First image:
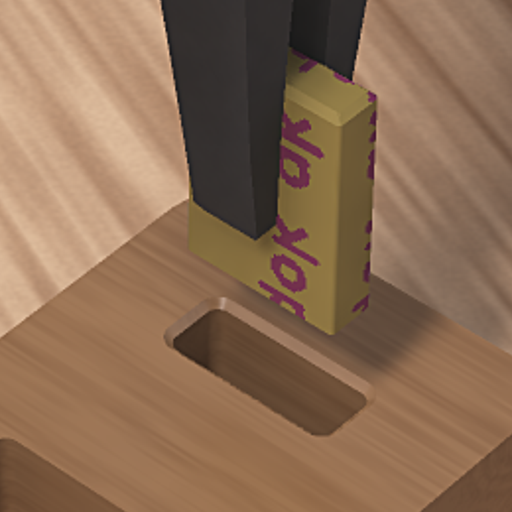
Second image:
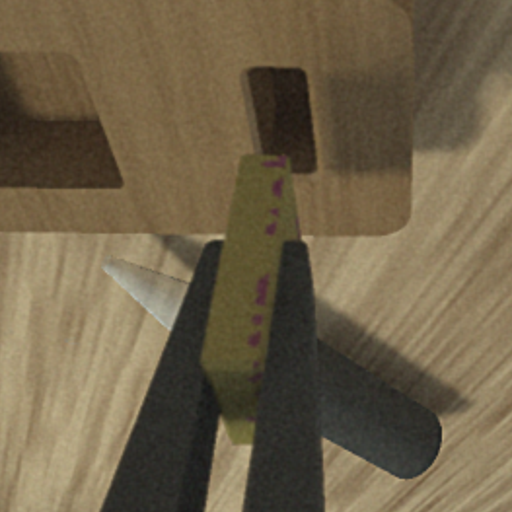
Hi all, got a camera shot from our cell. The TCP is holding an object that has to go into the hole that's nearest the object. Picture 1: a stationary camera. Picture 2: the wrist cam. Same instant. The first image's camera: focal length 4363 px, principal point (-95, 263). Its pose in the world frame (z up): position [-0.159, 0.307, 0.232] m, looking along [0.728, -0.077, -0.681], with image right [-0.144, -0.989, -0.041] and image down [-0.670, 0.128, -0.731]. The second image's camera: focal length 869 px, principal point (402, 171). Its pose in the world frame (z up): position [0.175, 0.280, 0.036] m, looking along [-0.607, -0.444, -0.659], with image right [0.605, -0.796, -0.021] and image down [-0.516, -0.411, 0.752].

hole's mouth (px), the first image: (269, 365)
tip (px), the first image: (277, 282)
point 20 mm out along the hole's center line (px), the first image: (272, 195)
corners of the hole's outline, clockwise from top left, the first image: (166, 337), (216, 298), (373, 393), (323, 434)
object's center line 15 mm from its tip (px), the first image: (280, 151)
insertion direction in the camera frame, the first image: [0.04, 0.73, 0.68]
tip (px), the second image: (274, 200)
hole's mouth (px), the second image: (284, 128)
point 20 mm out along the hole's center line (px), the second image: (262, 269)
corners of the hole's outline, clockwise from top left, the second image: (244, 71), (305, 71), (318, 178), (265, 178)
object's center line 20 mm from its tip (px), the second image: (249, 364)
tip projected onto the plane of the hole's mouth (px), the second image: (284, 132)
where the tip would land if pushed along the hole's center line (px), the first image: (275, 369)
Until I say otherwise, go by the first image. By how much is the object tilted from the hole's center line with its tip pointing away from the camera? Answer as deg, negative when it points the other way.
0
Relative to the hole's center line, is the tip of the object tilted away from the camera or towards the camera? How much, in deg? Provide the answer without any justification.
0 degrees
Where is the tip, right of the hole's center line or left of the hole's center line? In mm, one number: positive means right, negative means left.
0.6
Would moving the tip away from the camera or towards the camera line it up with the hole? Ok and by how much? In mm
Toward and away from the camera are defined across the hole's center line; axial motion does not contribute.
away, 0.5 mm
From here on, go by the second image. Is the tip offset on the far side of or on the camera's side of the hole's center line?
far side
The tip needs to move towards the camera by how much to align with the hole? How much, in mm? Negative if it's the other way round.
0.7
